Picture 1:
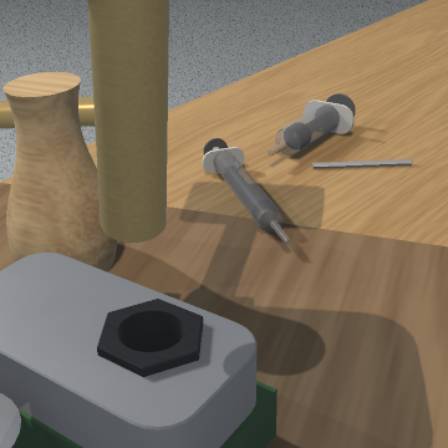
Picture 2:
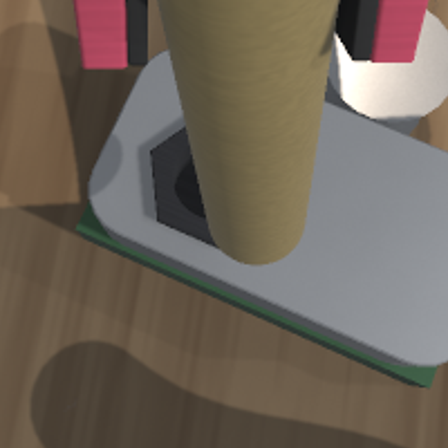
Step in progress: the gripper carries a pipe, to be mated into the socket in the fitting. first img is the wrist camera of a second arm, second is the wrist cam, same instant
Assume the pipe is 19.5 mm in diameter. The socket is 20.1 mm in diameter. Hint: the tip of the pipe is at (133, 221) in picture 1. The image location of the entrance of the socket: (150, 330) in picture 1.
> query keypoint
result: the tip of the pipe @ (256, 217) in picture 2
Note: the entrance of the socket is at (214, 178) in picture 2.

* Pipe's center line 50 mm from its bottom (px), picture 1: (130, 67)
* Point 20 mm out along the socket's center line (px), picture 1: (146, 274)
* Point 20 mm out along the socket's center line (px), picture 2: (218, 158)
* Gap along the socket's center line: 28.6 mm
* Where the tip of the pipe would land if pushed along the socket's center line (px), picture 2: (245, 238)
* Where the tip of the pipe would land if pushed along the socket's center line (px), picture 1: (140, 300)
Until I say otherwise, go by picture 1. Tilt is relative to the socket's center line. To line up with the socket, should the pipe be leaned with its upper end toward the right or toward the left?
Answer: Its upper end should be leaned toward the left.
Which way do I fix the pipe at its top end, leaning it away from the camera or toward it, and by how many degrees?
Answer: Away from the camera, 10°
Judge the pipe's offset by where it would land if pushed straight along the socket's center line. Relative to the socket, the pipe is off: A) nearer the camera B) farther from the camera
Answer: B
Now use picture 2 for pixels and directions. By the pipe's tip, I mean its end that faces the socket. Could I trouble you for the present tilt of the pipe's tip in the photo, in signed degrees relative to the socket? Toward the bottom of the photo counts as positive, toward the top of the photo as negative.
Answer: +8°
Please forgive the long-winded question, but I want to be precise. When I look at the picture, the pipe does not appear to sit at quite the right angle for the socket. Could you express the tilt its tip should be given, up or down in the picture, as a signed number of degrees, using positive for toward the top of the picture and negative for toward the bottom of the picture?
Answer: +8°
